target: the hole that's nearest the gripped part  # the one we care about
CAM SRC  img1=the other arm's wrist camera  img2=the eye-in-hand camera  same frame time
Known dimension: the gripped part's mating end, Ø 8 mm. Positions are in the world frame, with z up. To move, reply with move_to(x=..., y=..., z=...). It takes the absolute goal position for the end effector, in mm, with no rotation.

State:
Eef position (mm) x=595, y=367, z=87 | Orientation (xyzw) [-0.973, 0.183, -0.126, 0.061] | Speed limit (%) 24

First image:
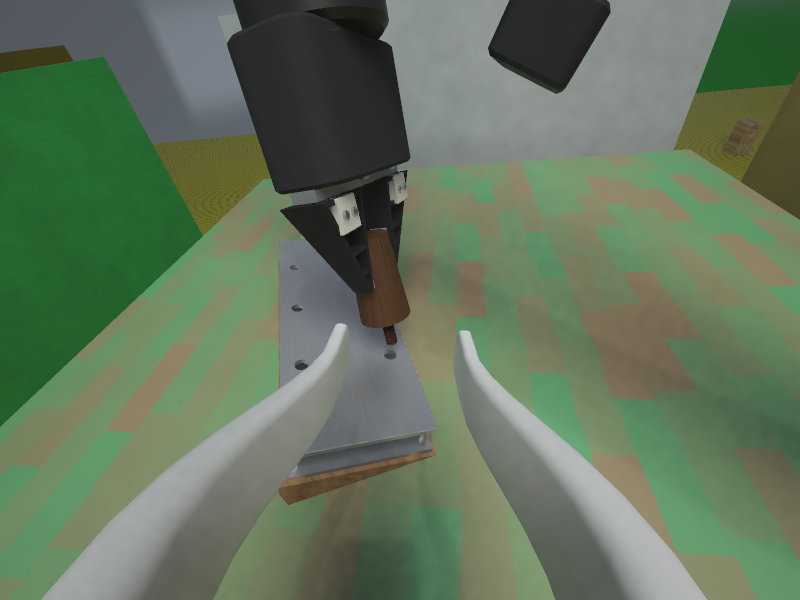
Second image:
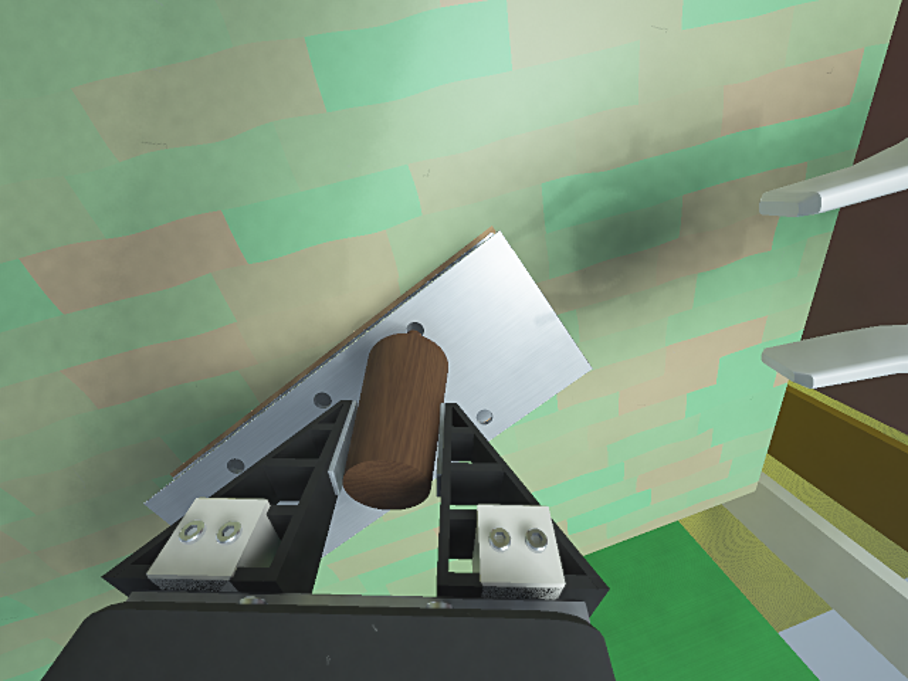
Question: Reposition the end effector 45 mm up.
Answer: move_to(x=595, y=367, z=132)
